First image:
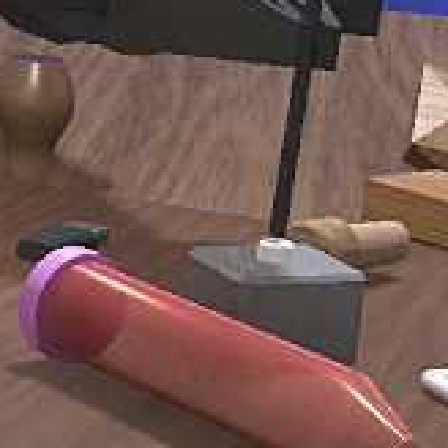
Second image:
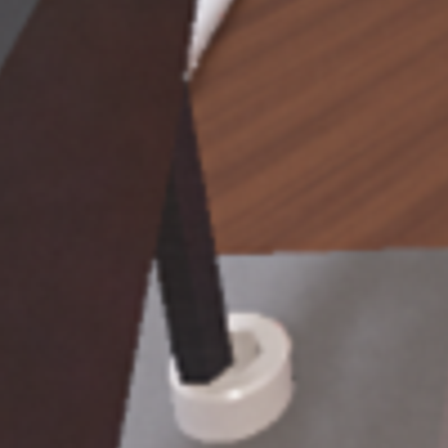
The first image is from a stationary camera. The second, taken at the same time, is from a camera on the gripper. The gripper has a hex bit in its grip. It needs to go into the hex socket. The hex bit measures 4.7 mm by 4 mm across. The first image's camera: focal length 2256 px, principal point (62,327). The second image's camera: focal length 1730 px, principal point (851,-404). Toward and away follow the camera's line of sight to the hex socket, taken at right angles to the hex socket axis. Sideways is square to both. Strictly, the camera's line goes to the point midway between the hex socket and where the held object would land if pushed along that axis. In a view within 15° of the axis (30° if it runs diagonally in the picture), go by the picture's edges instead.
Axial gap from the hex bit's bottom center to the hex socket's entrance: 1 mm
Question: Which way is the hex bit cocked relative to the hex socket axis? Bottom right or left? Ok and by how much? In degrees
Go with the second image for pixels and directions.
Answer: 2 degrees right
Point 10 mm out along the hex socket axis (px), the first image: (281,202)
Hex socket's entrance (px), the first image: (276,242)
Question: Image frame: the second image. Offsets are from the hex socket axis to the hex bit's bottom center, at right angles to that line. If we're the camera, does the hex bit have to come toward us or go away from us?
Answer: away from us
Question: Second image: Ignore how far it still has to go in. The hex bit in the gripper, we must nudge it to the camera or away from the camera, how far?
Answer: Away from the camera, 2 mm.
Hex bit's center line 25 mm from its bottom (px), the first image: (292,136)
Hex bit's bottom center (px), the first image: (276,235)
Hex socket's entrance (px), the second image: (228,352)
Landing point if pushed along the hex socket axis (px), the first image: (276,239)
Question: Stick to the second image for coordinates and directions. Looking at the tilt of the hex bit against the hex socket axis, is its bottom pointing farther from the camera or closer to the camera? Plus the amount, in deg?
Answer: 2 degrees closer
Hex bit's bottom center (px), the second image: (204,366)
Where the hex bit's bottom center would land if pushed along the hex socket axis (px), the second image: (206,377)
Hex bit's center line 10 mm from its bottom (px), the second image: (186,261)
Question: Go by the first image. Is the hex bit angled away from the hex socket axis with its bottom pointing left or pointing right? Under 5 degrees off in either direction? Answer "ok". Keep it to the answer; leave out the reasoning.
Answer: ok
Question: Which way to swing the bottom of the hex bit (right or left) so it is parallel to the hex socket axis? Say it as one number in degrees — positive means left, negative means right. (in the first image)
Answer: -2
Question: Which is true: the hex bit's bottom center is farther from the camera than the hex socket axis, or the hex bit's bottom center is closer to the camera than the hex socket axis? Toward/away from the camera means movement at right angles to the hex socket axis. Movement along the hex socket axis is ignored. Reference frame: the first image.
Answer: Farther
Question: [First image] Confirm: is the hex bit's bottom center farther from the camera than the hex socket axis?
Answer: Yes
